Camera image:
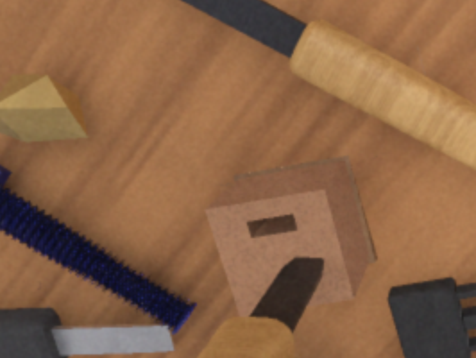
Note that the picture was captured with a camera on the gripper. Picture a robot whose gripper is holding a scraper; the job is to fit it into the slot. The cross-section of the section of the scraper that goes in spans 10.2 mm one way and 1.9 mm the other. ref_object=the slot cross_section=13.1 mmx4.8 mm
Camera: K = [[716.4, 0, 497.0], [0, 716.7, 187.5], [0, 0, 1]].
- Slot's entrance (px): (272, 226)
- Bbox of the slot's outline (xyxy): [246, 213, 298, 238]
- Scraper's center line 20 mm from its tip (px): (289, 294)
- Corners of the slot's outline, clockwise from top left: (246, 221), (293, 213), (298, 230), (251, 238)
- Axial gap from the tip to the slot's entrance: 6.2 mm
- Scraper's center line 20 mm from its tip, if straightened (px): (289, 294)
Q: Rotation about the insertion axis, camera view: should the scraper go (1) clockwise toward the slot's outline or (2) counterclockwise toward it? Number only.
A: 2
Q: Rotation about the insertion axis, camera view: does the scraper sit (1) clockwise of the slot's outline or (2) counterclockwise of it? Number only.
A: 1
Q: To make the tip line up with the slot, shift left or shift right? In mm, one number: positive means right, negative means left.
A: -11.2
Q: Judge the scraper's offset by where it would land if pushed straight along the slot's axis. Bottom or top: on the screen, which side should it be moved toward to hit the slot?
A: top
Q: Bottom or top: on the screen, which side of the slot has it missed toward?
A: bottom
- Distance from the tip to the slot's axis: 13.1 mm
